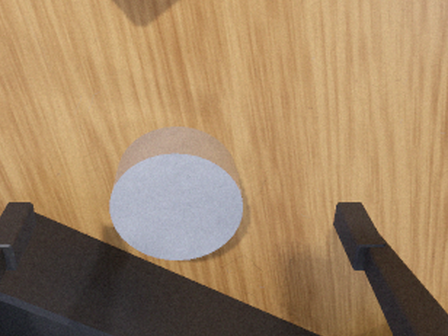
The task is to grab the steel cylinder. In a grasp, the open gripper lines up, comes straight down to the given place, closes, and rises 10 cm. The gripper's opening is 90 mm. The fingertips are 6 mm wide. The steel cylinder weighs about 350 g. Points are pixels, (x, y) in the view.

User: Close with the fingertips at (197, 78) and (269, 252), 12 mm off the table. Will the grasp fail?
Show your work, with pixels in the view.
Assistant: Way in: clear.
The fingers overlap it by 9 mm from their tips.
They only catch its edge, so the first finger pushes it aside.
Answer: Yes
